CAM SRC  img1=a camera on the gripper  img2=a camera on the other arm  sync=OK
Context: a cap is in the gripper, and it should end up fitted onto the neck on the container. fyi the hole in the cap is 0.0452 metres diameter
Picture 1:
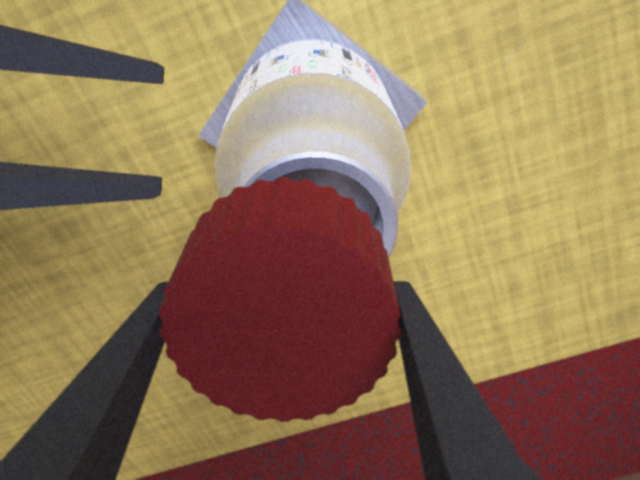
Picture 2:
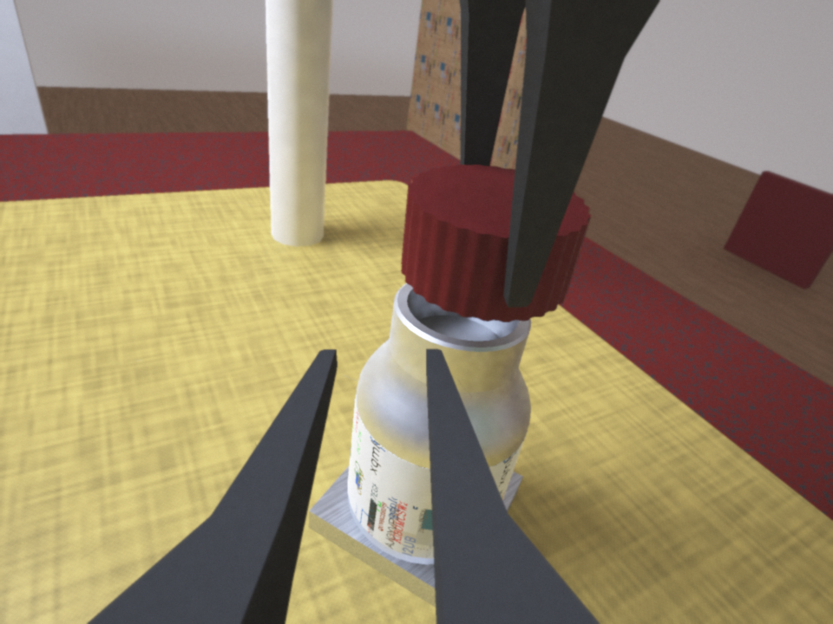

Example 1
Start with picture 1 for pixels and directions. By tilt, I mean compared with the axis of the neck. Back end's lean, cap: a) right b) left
b

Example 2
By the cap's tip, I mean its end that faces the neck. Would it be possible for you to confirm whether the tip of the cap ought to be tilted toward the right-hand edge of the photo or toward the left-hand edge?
It ought to be tilted toward the left-hand edge.

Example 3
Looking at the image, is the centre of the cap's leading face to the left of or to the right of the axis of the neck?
Left

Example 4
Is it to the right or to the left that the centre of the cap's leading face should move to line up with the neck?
Right

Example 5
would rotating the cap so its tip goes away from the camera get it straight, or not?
no

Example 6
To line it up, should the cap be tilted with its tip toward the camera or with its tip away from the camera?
Tilt it 2° with its tip toward the camera.

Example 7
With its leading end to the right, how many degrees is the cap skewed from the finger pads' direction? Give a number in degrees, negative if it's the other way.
0

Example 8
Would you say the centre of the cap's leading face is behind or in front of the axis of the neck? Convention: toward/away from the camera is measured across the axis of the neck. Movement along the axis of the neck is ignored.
Behind

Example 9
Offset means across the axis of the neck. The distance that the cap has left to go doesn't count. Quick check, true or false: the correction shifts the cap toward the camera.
True
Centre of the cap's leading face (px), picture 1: (287, 272)
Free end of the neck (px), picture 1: (314, 232)
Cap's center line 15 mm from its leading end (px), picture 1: (283, 308)
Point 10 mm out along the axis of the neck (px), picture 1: (315, 252)
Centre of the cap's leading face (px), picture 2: (483, 272)
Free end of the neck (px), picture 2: (463, 306)
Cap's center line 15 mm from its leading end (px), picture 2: (492, 226)
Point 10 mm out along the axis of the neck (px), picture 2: (469, 279)
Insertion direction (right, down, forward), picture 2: [-0.13, 0.83, 0.55]
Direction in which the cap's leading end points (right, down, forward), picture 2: [-0.09, 0.81, 0.57]
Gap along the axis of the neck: 16.5 mm
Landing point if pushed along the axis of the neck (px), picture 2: (472, 318)
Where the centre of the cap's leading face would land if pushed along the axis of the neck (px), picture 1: (288, 238)

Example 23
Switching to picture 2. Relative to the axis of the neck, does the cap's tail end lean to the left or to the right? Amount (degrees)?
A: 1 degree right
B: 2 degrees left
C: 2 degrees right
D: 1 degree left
B

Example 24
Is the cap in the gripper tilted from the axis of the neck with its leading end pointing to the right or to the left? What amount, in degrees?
Right, 2 degrees

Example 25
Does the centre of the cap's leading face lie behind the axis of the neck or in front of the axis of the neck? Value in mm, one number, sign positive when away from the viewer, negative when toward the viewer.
-5.9

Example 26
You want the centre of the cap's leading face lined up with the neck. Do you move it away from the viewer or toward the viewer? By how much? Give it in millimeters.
Away, 5.9 mm
